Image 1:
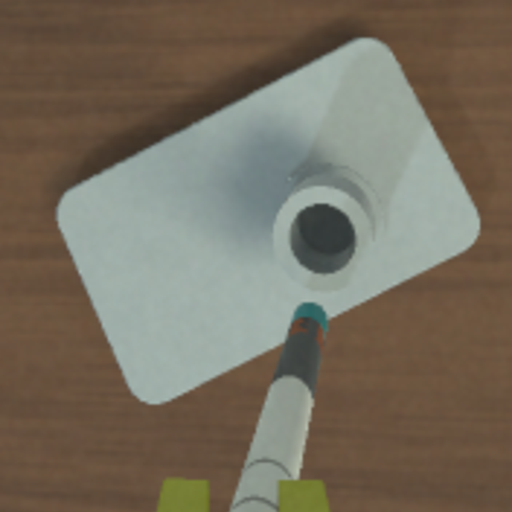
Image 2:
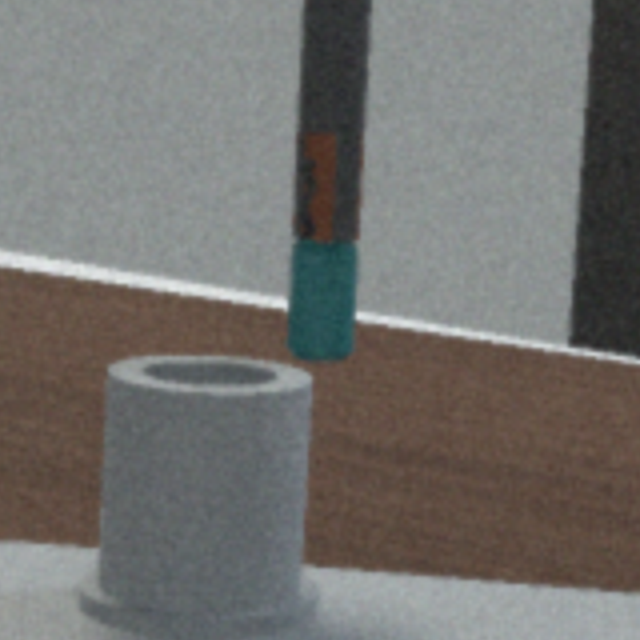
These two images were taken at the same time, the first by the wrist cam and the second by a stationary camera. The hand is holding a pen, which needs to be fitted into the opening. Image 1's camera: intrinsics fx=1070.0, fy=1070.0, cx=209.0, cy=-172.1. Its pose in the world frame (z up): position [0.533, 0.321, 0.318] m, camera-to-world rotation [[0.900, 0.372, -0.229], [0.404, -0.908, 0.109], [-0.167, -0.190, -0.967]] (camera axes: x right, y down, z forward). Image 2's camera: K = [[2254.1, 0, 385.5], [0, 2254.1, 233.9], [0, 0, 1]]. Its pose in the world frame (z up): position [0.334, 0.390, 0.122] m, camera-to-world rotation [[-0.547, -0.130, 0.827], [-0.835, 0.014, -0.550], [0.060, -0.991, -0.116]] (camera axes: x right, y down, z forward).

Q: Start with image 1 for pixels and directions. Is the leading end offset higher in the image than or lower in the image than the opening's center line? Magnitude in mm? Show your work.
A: Leading end at (310, 319), opening at (322, 238)
Gap along the axis ≈ 0.2 mm
Pushed straight in, it lands at (310, 319)
Its miss has a component of 81.0 px toward the bottom of the picture
Scale that way ≈ 5.06 px/mm
Offset = 81.0 / 5.06 = 16.0 mm
So: 16.0 mm lower
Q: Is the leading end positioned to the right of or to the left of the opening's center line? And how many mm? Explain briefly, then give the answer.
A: Leading end at (310, 319), opening at (322, 238)
Gap along the axis ≈ 0.2 mm
Pushed straight in, it lands at (310, 319)
Its miss has a component of 13.3 px left
Scale that way ≈ 4.78 px/mm
Offset = 13.3 / 4.78 = 2.8 mm
So: 2.8 mm left
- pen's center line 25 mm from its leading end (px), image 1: (301, 353)
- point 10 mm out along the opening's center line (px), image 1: (319, 247)
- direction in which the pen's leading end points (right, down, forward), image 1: [0.16, 0.19, 0.97]
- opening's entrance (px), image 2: (210, 373)
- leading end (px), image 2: (319, 358)
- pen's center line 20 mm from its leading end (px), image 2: (328, 175)
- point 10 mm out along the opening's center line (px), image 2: (215, 277)
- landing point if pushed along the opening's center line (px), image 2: (319, 359)
